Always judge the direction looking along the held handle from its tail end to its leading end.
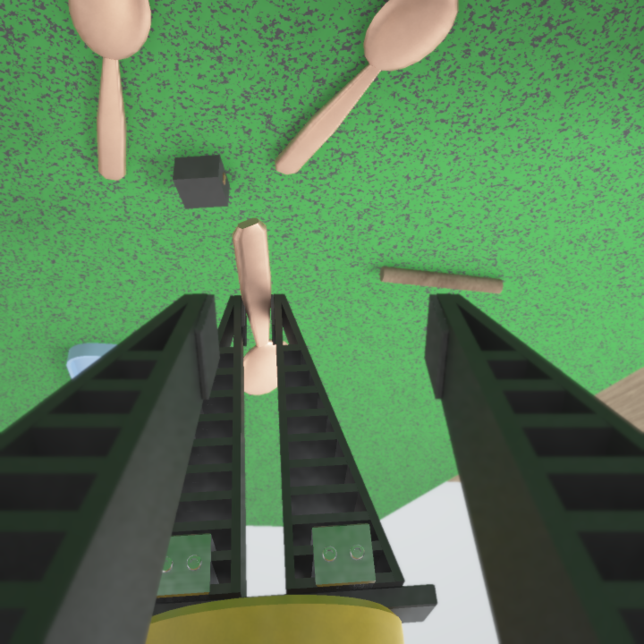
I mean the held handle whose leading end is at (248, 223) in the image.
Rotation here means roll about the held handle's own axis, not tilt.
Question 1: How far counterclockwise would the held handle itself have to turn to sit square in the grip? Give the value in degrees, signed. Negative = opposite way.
+24
